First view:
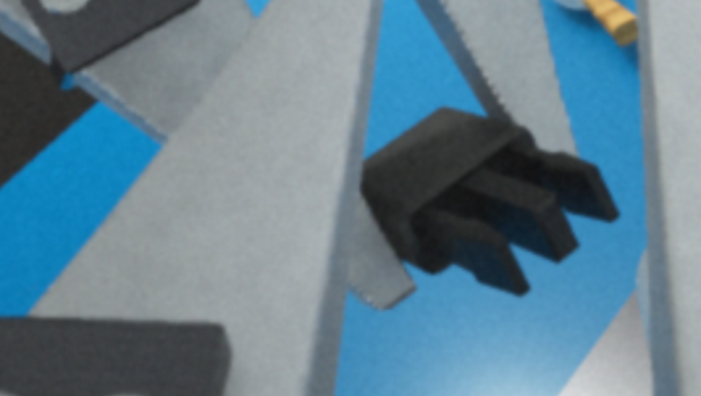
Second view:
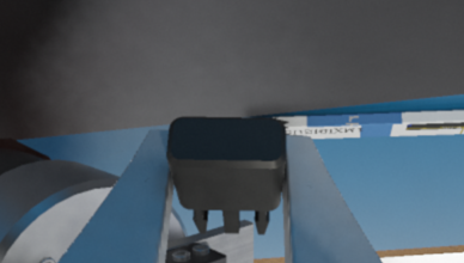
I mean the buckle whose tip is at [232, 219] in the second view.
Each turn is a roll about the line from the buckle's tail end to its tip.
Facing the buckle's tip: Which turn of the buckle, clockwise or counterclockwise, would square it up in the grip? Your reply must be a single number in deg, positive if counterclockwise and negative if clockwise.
0
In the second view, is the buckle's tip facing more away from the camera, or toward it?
away
